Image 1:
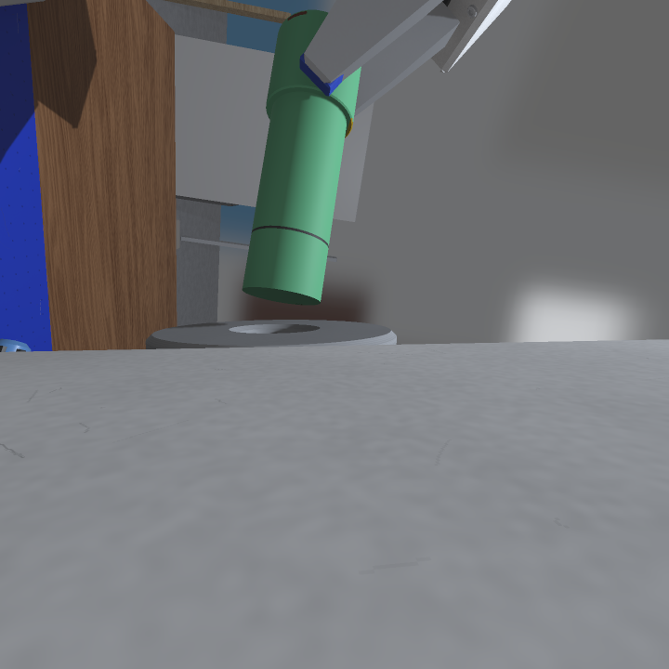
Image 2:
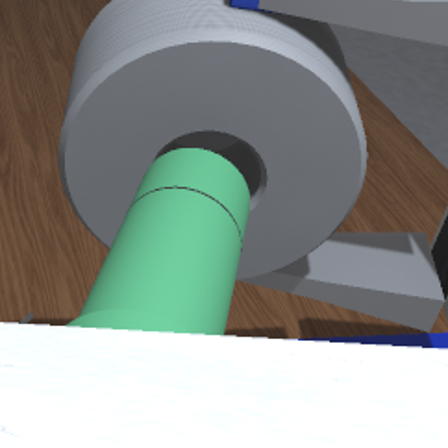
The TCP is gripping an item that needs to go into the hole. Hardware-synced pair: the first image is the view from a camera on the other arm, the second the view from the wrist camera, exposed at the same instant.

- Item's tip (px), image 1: [281, 296]
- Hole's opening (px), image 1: [275, 328]
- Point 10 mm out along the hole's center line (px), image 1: [274, 301]
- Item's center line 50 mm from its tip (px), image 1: [301, 173]
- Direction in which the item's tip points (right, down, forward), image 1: [-0.14, 0.99, -0.08]
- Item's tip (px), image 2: [195, 199]
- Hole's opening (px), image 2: [208, 180]
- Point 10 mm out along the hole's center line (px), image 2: [209, 203]
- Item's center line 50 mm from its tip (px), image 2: [159, 309]
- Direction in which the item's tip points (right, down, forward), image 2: [0.09, -0.61, 0.78]
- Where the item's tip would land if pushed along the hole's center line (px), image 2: [195, 172]
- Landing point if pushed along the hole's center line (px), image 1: [282, 327]

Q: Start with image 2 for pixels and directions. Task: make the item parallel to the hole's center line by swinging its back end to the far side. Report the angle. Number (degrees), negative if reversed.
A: 10.8

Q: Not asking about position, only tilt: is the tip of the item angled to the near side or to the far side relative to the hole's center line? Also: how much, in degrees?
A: Far side, 10.8°

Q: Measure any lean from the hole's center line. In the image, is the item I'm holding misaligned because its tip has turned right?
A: Yes

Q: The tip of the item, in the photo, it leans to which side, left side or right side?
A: right

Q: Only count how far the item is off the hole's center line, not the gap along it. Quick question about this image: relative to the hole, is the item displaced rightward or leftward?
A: It's displaced leftward.

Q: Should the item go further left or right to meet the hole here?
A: right

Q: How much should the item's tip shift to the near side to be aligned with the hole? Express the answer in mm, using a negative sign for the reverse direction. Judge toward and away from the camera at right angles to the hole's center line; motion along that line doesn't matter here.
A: -2.9

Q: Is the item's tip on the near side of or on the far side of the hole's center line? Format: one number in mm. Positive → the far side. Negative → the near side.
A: -2.9
